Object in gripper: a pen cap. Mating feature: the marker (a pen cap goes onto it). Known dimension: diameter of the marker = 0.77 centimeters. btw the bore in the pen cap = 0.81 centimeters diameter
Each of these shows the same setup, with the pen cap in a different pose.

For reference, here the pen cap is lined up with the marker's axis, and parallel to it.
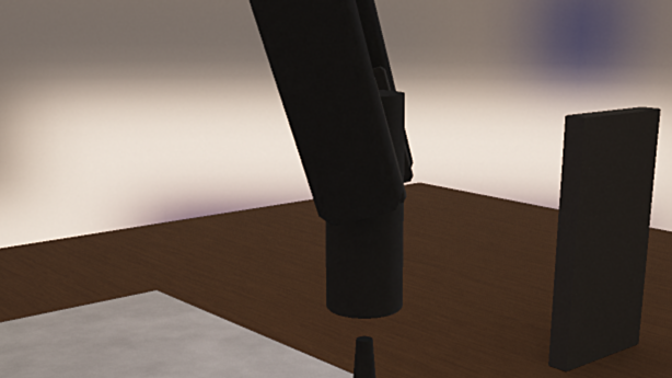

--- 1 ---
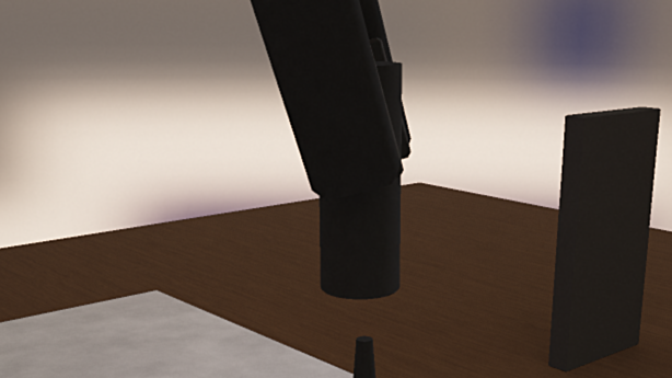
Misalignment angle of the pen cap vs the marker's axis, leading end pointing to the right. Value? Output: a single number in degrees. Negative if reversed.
0.0

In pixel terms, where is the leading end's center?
(360, 288)

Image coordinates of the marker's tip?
(364, 338)

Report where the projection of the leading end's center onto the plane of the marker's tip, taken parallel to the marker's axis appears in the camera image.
(360, 349)

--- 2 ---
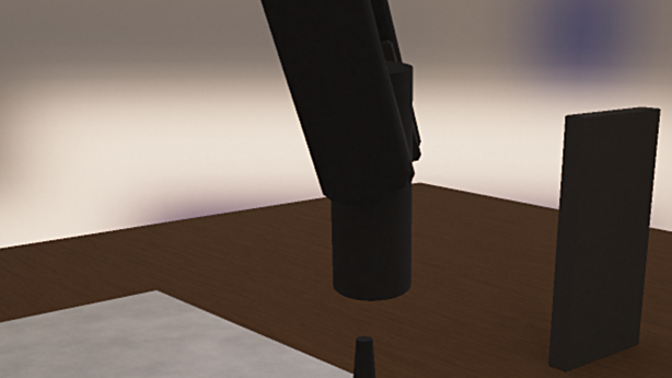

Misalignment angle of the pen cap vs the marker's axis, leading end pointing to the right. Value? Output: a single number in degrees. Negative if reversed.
0.6

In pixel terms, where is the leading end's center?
(372, 286)

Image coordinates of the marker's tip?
(364, 338)

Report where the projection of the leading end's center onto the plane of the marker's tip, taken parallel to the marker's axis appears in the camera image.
(371, 344)

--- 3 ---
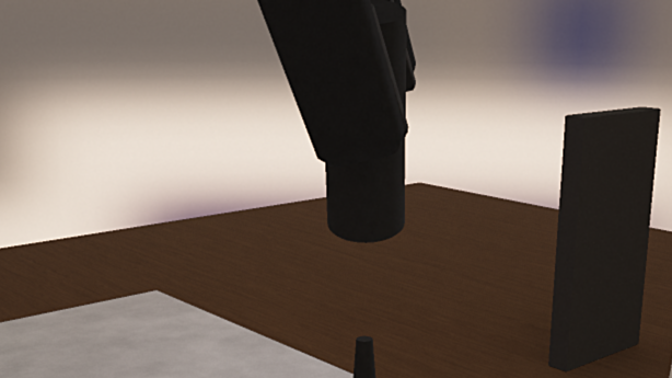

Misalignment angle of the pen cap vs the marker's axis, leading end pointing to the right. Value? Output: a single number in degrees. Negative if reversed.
0.8

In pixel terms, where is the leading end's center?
(366, 224)

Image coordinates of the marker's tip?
(364, 338)

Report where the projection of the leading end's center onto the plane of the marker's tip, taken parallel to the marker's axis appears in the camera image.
(366, 335)

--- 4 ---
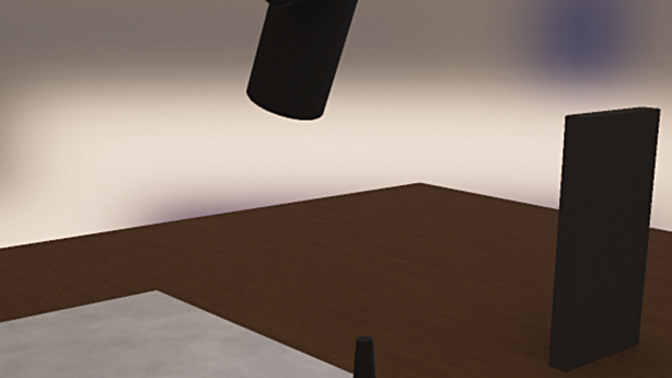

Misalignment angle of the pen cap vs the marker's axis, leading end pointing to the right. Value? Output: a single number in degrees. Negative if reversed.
-16.9

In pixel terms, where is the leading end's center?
(284, 104)

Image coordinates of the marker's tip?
(364, 338)

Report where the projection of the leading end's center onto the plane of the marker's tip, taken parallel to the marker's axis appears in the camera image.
(289, 334)

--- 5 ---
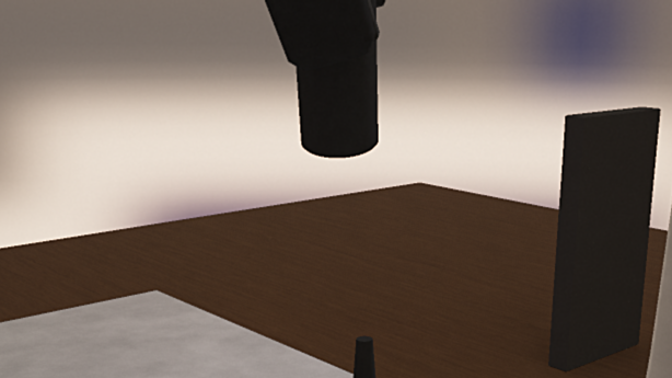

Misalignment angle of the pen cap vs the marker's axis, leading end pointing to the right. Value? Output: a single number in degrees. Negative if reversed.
1.6

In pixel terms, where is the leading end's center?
(339, 143)

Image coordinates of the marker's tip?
(364, 338)

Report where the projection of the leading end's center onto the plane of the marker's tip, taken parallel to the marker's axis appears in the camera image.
(341, 330)

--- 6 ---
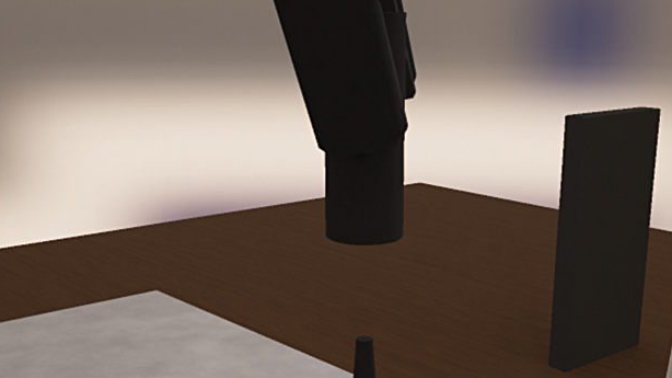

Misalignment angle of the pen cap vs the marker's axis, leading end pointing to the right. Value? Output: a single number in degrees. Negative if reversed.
-0.1

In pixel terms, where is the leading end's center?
(364, 236)

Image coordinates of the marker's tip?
(364, 338)

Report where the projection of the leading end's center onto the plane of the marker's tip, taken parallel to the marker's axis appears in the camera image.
(364, 338)

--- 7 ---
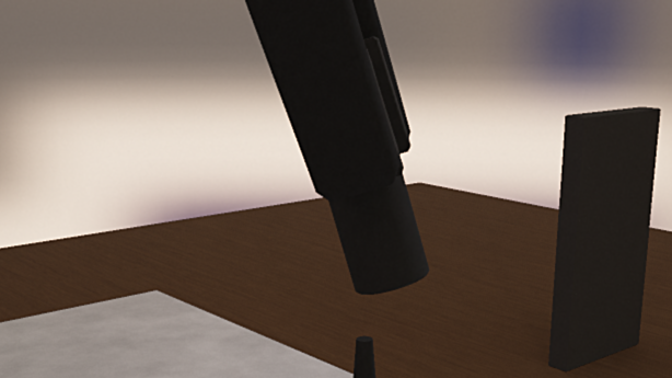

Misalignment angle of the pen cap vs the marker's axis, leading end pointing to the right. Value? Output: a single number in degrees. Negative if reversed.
16.1

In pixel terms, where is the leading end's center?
(392, 282)

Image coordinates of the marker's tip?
(364, 338)

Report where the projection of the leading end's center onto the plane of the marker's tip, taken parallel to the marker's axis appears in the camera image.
(392, 340)
